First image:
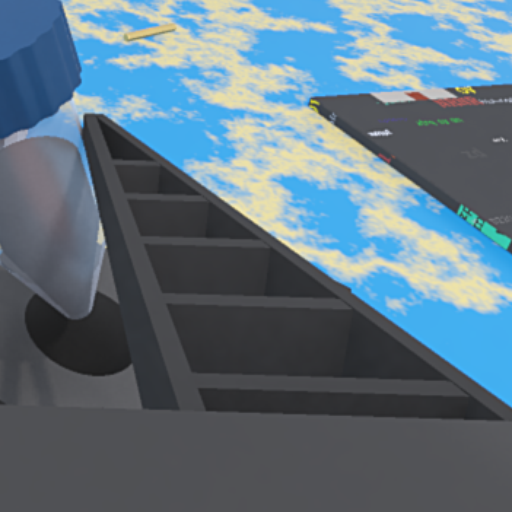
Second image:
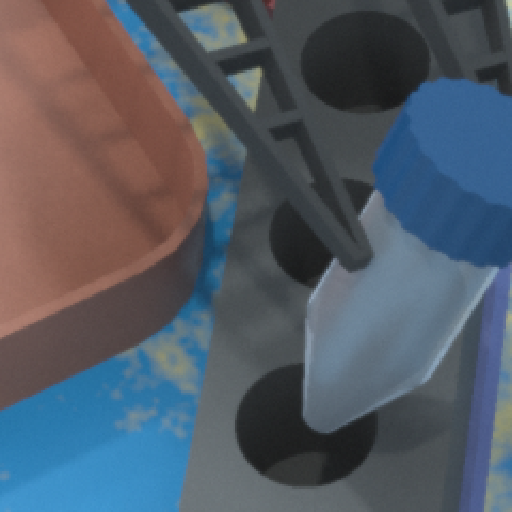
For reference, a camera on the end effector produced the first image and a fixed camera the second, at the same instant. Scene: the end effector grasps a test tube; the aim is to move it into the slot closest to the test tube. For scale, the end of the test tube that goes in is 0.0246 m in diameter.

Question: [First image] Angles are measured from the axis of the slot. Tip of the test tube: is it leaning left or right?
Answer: Right.
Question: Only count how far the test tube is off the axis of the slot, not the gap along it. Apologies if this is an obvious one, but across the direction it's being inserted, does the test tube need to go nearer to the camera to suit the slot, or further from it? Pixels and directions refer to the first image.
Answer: nearer
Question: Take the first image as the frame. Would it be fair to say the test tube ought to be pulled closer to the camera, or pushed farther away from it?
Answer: pulled
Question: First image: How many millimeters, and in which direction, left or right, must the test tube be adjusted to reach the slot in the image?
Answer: 2.3 mm, right
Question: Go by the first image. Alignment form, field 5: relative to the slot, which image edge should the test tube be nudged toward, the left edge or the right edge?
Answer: Right edge
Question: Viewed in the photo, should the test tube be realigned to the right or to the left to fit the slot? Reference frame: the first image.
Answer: Right
